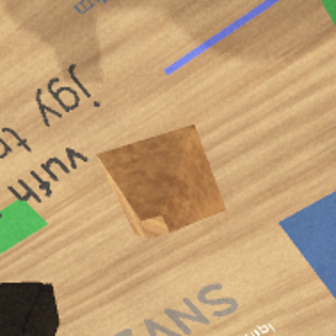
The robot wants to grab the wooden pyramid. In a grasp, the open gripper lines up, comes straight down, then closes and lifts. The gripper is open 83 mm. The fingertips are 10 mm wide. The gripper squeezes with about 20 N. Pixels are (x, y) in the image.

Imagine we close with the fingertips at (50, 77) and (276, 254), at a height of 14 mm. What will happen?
It slips out of the fingers as they lift.
